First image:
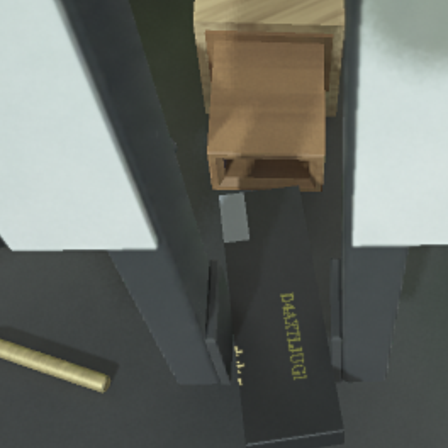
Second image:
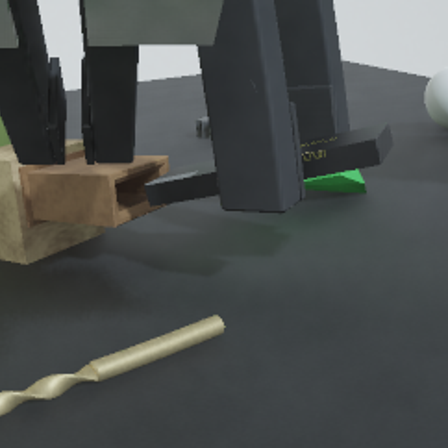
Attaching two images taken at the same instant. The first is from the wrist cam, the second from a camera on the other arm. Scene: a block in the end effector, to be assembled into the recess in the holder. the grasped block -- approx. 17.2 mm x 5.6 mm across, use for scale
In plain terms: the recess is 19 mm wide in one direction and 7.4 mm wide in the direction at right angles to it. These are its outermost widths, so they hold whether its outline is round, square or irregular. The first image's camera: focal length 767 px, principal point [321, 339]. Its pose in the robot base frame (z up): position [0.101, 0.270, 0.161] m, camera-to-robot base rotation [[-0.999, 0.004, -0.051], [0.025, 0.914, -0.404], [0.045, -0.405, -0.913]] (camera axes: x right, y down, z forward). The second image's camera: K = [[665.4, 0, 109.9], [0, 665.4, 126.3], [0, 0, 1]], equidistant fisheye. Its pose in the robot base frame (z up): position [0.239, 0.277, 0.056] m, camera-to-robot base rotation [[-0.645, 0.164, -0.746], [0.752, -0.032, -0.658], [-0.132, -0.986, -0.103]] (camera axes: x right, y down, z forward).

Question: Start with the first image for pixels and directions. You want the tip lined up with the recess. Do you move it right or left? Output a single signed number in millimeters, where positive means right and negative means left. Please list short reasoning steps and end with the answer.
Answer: Tip at [260, 198], recess at [266, 173]
Gap along the axis ≈ 7.6 mm
Pushed straight in, it lands at [261, 169]
Its miss has a component of 6.0 px left
Scale that way ≈ 4.53 px/mm
Offset = 6.0 / 4.53 = 1.3 mm
Final answer: 1.3
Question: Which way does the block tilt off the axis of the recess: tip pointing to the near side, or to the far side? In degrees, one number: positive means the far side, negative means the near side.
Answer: 9
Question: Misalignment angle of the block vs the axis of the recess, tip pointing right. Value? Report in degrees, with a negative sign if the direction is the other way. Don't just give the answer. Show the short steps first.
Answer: Tip at [260, 198]
50 mm back along its center line: [289, 400]
If it were straight, that would be at [253, 419]
The difference has a component of 34.9 px right
At about 5.38 px/mm, that's 34.9 / 5.38 = 6.5 mm
Its tail end leans asin(6.5 / 50) = 7° that way, so its tip points left
Final answer: -7
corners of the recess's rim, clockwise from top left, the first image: [222, 162], [310, 164], [309, 184], [225, 182]
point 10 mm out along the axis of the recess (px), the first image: [265, 211]
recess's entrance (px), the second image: [143, 189]
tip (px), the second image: [162, 186]
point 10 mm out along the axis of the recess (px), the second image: [173, 191]
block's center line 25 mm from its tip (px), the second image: [249, 169]
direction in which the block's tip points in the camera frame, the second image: [-0.79, 0.21, 0.57]
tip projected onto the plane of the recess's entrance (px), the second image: [140, 185]
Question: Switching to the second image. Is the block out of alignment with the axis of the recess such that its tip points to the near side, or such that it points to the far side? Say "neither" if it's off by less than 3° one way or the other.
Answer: near side
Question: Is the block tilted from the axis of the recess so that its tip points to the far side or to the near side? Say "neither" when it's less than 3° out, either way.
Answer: near side
